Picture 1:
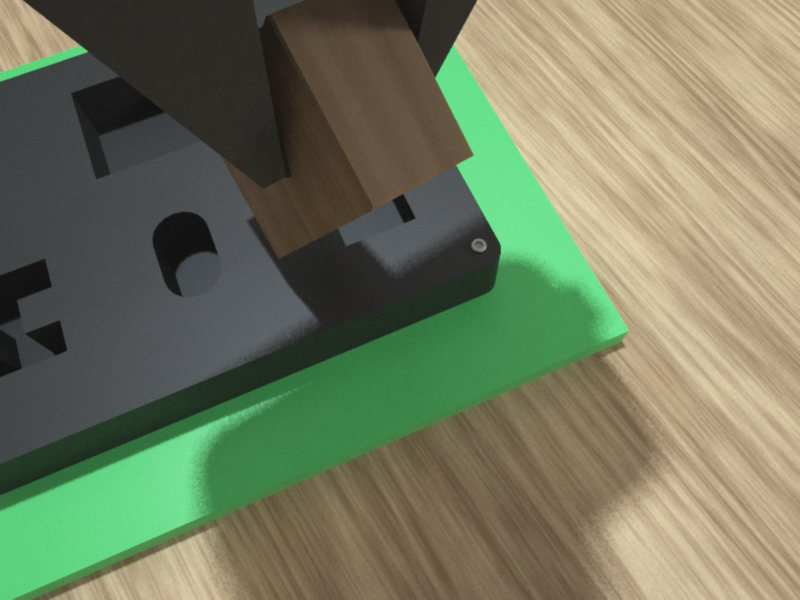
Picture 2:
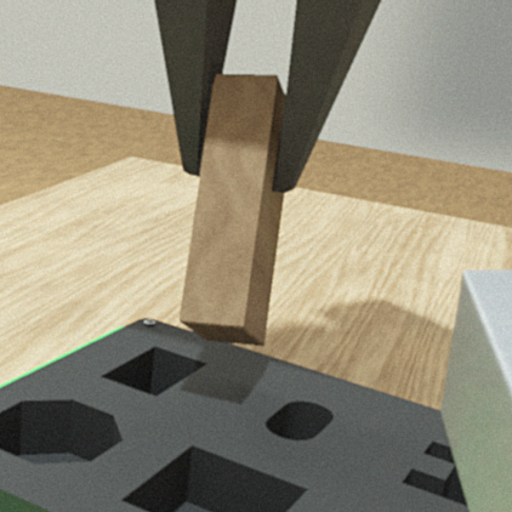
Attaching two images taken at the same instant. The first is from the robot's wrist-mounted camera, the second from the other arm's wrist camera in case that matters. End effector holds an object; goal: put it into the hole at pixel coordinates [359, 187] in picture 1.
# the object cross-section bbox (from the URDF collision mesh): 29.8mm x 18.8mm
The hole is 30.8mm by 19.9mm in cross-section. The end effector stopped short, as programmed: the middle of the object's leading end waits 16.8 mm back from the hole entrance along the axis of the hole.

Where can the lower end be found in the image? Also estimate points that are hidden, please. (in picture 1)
x=281, y=187
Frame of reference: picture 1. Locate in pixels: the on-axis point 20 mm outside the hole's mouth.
x=351, y=141
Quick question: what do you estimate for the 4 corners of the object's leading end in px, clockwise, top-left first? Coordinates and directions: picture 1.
x=218, y=149, x=284, y=118, x=340, y=223, x=279, y=256
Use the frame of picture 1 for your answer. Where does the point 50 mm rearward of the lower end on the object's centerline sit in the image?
x=333, y=133
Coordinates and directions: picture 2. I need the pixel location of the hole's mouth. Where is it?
x=155, y=369
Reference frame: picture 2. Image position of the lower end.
x=223, y=334
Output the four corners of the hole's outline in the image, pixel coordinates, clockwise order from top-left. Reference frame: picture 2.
x=99, y=376, x=154, y=346, x=207, y=363, x=156, y=396
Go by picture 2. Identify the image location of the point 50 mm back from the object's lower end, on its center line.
x=245, y=172
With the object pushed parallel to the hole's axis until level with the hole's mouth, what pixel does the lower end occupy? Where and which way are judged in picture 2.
x=216, y=386
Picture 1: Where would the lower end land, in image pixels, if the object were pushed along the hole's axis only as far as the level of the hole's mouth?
x=294, y=222
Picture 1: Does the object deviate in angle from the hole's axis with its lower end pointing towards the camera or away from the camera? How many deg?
away, 27 deg
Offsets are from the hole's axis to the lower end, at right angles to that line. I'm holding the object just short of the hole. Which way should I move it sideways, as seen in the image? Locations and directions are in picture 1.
Right.
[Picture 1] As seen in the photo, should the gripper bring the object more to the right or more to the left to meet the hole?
It should bring it more to the right.
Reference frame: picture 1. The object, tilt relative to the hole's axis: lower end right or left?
left
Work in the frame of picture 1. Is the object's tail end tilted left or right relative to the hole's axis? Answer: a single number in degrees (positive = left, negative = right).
-16
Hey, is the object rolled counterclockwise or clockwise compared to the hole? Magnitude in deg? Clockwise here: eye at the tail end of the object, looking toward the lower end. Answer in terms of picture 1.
counterclockwise, 10 deg
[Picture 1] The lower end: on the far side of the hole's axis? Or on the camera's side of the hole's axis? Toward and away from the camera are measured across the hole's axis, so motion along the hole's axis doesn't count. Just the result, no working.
camera's side
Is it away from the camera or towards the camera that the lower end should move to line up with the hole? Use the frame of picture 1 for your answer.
away
